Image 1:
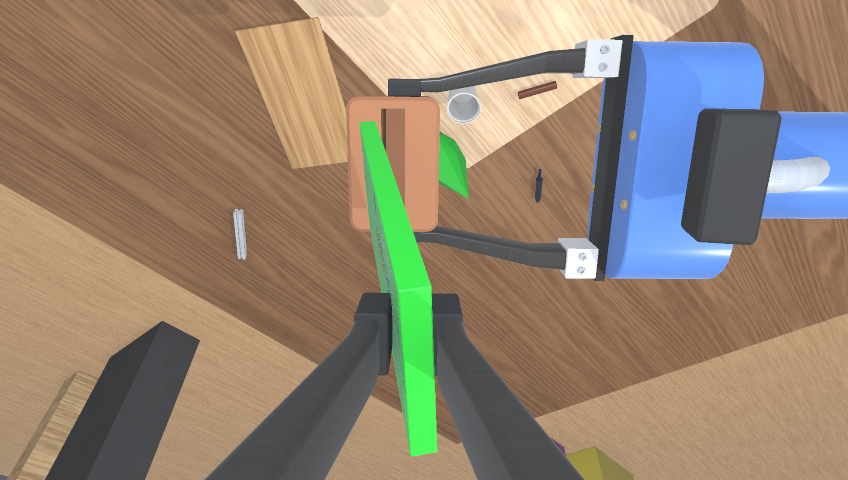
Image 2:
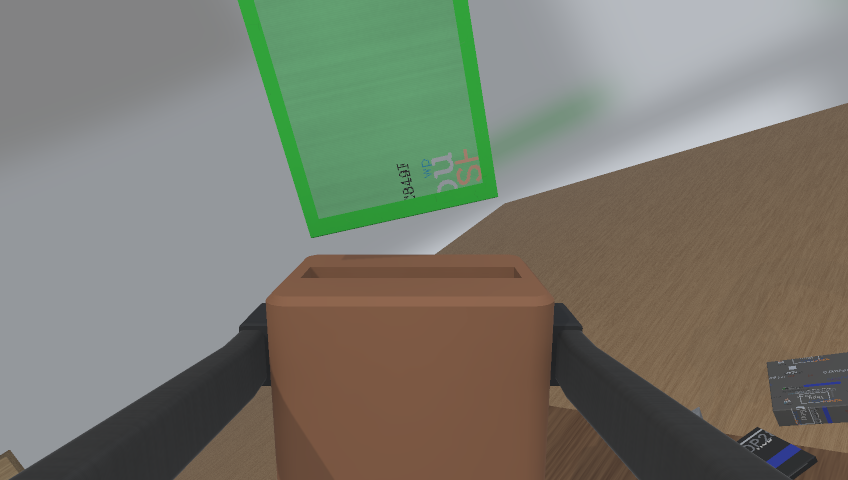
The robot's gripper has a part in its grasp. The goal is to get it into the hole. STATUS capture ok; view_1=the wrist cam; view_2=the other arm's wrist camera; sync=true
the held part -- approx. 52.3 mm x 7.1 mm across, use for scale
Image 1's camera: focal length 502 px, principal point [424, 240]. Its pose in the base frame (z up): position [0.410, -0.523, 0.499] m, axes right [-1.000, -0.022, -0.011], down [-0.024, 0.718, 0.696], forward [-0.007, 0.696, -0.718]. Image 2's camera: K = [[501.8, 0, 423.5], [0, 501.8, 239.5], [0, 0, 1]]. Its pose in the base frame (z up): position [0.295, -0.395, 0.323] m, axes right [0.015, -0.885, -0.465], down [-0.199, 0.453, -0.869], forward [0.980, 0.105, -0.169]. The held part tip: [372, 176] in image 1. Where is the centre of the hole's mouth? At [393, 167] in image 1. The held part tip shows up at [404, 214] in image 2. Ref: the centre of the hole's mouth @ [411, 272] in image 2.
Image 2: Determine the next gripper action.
Swing the part's rear end 12° right and 10° away from the camera, pivoting on its tip. Turn it 4° clockwise, as seen from its rear end. Move the part 0.19 cm right and 0.92 cm toward the camera. Then slide it straight in.
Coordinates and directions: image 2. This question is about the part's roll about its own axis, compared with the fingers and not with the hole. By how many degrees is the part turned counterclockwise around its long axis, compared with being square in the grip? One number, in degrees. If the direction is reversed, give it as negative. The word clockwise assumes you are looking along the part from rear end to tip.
3
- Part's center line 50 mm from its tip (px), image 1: [383, 222]
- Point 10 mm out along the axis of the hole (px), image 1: [392, 170]
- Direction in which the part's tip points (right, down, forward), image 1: [-0.17, -0.47, 0.87]
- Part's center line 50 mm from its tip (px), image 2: [360, 23]
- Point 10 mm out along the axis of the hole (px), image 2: [411, 235]
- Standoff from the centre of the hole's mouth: 1.43 cm
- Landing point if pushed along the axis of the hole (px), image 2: [404, 263]
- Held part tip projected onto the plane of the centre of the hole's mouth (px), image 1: [375, 171]
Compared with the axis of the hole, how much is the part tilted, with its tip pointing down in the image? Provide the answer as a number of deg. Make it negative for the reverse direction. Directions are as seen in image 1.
-12
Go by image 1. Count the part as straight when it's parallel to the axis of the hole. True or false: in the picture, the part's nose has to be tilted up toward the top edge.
False
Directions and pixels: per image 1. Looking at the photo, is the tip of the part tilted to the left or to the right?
To the left.
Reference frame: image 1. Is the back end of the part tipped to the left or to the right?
right
